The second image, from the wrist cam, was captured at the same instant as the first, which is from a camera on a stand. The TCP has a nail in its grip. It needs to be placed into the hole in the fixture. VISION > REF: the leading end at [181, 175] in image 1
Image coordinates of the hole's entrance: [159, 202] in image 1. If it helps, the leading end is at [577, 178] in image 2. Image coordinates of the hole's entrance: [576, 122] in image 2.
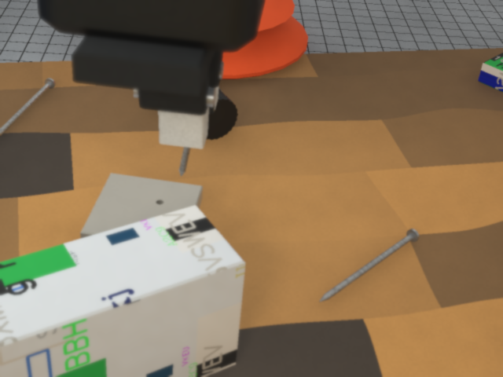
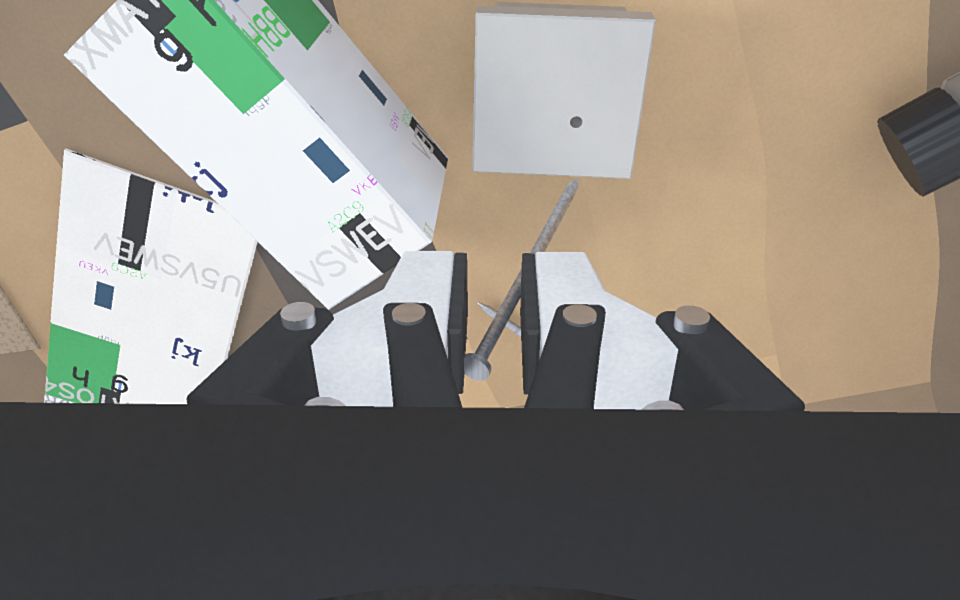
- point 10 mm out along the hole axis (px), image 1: [160, 177]
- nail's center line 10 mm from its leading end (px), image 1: [184, 158]
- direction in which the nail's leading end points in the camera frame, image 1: [-0.19, 0.54, 0.82]
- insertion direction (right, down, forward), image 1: [-0.08, 0.81, 0.58]
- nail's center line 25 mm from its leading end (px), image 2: [534, 257]
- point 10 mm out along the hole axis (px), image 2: [579, 141]
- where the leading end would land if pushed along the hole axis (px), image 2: [573, 153]
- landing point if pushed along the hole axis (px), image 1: [180, 204]
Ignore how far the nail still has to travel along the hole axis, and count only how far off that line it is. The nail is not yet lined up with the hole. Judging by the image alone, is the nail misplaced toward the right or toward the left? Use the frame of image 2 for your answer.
Toward the left
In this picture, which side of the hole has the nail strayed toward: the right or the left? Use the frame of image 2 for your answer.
It has strayed toward the left.
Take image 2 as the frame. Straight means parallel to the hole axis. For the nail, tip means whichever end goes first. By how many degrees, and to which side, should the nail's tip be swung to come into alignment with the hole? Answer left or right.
21 degrees, left
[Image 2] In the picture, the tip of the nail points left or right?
right
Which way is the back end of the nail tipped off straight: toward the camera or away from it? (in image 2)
The back end is tipped away from the camera.
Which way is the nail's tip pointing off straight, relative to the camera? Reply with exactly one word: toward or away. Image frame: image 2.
toward
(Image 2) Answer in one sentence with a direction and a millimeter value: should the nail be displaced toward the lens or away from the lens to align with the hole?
It should be displaced 7 mm toward the lens.
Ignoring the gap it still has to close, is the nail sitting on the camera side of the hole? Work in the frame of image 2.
No
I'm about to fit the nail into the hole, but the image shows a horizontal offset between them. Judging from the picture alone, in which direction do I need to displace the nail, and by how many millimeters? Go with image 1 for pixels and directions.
Left, 7 mm.
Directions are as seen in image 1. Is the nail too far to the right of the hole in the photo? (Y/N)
Y
